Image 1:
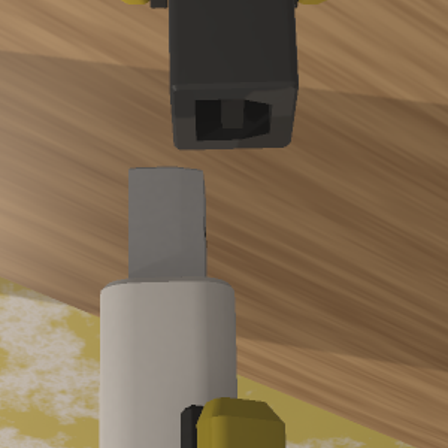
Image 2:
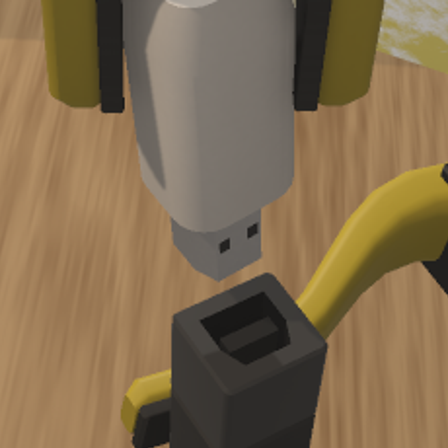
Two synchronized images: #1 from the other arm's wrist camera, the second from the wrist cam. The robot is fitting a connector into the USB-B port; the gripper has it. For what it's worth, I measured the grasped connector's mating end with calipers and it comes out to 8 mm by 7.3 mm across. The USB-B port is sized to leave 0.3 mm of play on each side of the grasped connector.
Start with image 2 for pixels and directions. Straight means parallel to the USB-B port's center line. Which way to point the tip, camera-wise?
Toward the camera.

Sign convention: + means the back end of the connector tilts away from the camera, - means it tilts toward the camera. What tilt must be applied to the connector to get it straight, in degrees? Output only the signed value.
+3

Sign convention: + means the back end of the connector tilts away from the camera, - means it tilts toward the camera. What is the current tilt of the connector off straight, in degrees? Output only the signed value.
-3

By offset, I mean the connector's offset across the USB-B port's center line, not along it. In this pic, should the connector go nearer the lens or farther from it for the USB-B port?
Nearer

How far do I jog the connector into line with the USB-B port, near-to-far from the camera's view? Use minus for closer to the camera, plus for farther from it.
-6 mm

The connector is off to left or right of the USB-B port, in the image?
Left

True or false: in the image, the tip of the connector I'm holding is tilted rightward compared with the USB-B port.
True

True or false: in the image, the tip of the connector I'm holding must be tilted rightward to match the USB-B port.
False
